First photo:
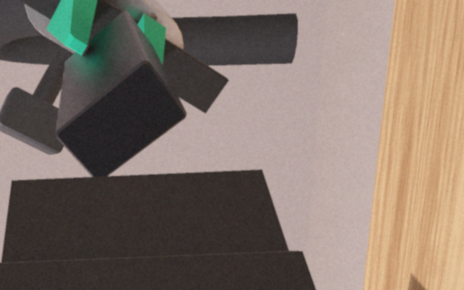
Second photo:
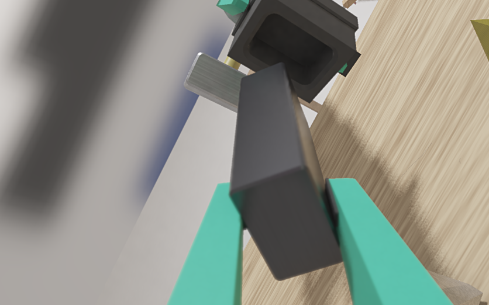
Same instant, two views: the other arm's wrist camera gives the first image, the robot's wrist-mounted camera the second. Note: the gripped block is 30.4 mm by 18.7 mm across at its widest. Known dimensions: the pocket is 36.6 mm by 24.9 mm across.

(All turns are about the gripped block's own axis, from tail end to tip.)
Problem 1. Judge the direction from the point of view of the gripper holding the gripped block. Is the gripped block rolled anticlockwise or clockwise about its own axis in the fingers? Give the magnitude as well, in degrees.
anticlockwise, 21 degrees
